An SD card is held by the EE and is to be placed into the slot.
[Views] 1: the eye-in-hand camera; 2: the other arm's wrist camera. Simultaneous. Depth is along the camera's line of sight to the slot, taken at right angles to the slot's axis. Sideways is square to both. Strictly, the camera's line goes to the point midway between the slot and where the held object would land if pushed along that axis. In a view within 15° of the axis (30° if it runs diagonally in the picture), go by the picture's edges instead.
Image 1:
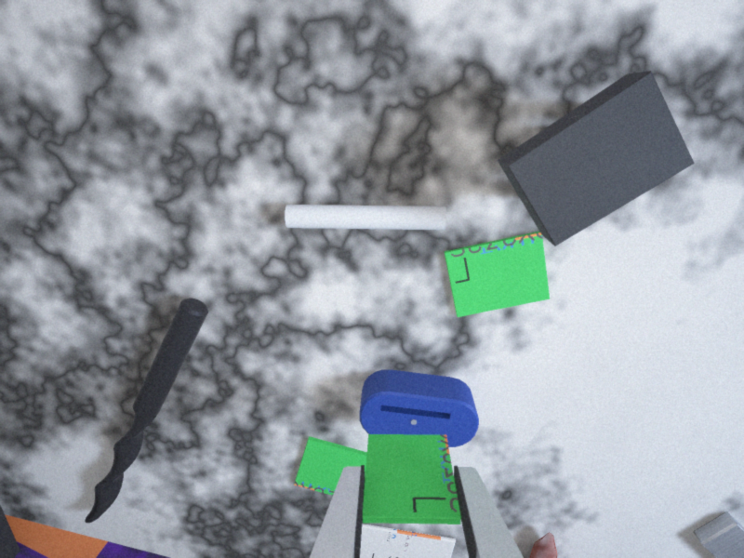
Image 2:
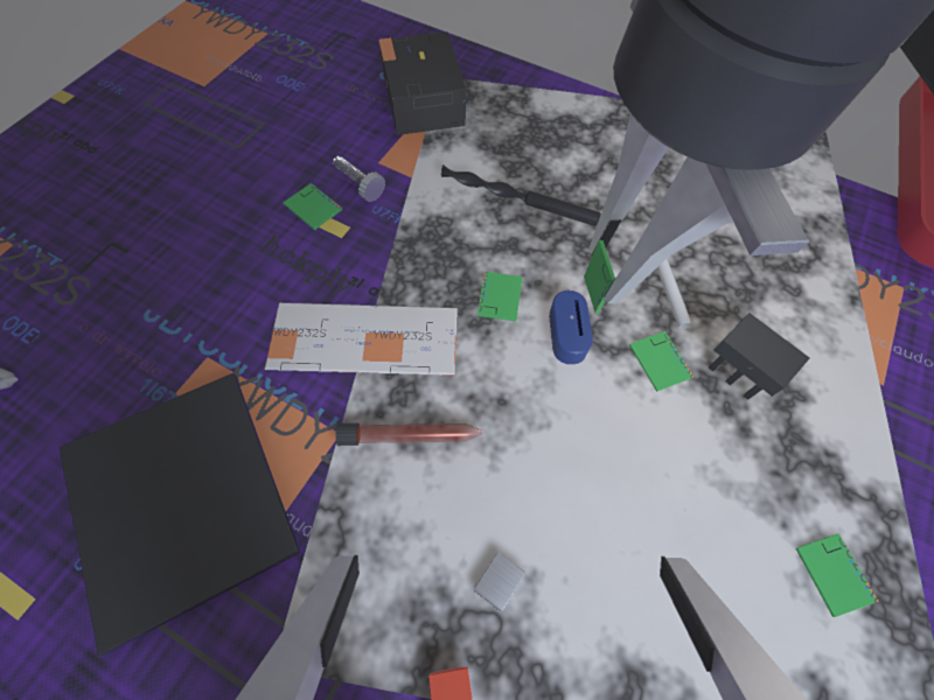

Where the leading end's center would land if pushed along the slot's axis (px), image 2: (583,311)
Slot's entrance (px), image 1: (415,412)
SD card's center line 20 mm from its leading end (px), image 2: (600,273)
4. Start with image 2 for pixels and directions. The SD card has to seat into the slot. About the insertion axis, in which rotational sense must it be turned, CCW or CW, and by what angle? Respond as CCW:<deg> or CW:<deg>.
CW:8
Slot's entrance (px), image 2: (578,317)
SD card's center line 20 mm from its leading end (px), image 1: (409,484)
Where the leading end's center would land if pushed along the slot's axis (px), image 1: (405,402)
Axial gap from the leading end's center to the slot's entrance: 18.0 mm
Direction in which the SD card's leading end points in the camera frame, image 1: [0.04, -0.33, 0.94]
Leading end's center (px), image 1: (407,437)
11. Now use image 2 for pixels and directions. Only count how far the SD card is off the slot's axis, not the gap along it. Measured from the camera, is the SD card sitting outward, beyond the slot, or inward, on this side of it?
Outward
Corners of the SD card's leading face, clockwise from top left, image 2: (583,276), (587,276), (598,313), (594,313)
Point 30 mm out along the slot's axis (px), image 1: (420,475)
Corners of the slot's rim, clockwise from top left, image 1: (381,404), (450,413), (449,419), (380,410)
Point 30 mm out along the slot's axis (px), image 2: (590,288)
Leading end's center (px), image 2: (590,294)
